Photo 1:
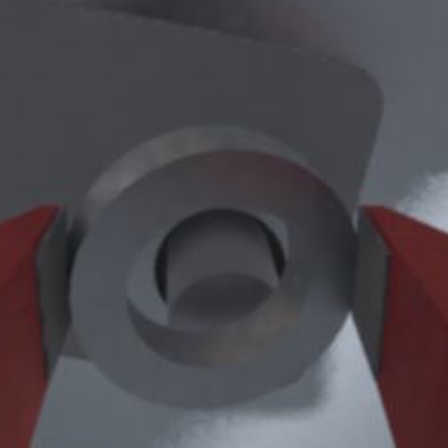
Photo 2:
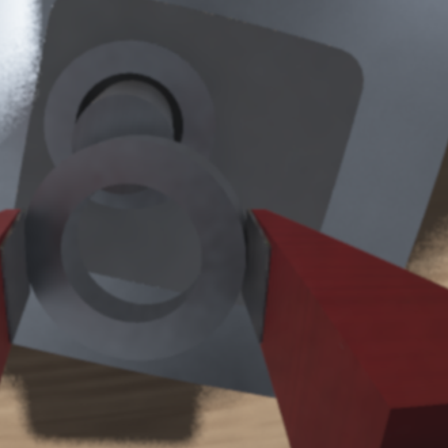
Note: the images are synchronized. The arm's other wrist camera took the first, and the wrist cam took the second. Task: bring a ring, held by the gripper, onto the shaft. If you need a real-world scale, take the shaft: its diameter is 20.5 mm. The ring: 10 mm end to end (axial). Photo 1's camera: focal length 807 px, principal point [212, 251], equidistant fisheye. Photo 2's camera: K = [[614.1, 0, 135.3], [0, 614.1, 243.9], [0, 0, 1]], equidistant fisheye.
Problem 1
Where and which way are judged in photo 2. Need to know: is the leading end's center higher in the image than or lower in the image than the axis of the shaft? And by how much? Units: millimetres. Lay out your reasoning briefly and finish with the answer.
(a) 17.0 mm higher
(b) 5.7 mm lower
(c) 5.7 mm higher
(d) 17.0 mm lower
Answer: Leading end at [141, 241], shaft at [122, 145]
Gap along the axis ≈ 9.3 mm
Pushed straight on, it lands at [143, 226]
Its miss has a component of 81.0 px toward the bottom of the picture
Scale that way ≈ 4.77 px/mm
Offset = 81.0 / 4.77 = 17.0 mm
=> d
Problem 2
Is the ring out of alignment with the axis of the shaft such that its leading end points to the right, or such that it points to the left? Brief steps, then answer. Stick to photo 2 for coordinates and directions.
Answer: Leading end at [141, 241]
10 mm back along its center line: [129, 255]
If it were straight, that would be at [139, 260]
The difference has a component of 9.5 px to the left
At about 5.64 px/mm, that's 9.5 / 5.64 = 1.7 mm
Its back end leans asin(1.7 / 10) = 10° that way, so its leading end points to the right
=> right
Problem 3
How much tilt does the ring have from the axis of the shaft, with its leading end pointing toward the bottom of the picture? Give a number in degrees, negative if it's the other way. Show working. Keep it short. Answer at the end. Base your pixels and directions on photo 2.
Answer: Leading end at [141, 241]
10 mm back along its center line: [129, 255]
If it were straight, that would be at [139, 260]
The difference has a component of 4.4 px toward the top of the picture
At about 5.26 px/mm, that's 4.4 / 5.26 = 0.8 mm
Its back end leans asin(0.8 / 10) = 5° that way, so its leading end points toward the bottom of the picture
=> +5
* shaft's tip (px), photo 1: [228, 328]
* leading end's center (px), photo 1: [205, 257]
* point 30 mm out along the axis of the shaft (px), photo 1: [242, 433]
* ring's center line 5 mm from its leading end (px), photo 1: [212, 273]
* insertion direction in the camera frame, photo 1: [-0.05, -0.39, 0.92]
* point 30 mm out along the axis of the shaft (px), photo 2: [108, 181]
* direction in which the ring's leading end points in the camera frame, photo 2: [0.22, -0.25, 0.94]
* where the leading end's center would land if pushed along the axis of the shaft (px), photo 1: [202, 234]
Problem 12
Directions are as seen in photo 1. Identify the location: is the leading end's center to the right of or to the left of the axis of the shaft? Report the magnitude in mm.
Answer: 2.3 mm left
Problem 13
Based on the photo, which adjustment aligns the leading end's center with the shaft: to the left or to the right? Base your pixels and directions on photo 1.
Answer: right
